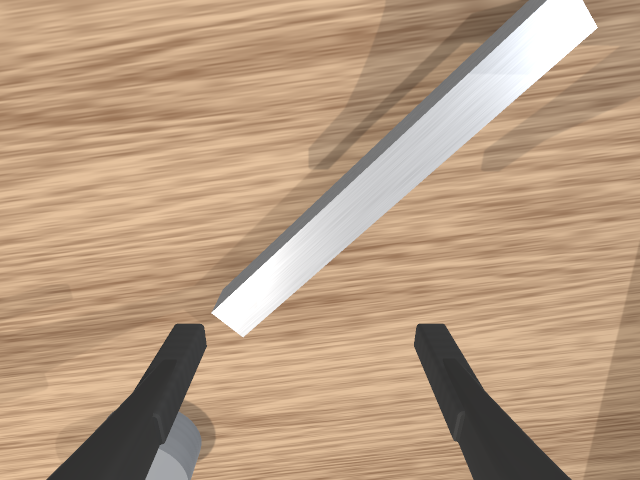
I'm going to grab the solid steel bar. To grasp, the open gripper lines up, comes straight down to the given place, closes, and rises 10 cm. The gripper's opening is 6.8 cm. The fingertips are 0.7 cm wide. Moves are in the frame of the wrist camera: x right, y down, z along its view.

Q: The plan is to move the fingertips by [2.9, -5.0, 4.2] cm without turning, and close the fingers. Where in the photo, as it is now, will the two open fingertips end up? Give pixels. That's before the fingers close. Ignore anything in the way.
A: [302, 196] and [453, 198]

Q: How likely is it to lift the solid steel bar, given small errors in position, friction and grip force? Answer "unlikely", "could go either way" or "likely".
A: unlikely

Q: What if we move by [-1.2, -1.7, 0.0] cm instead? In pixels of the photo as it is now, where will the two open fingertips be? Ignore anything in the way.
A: [168, 281] and [377, 282]
